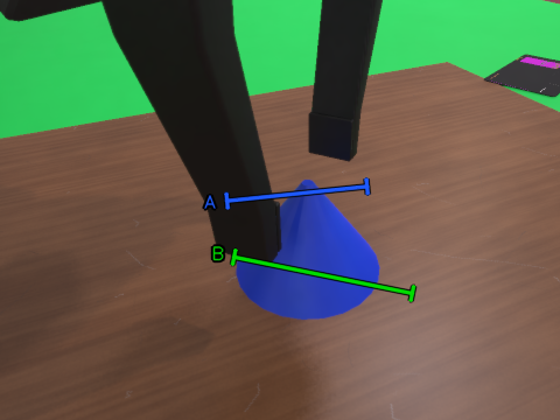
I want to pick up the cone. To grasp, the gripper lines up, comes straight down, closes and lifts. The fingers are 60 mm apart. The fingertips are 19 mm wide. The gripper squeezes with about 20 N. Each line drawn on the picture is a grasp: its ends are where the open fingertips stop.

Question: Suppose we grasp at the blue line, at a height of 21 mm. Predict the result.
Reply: It slips out as the fingers close.
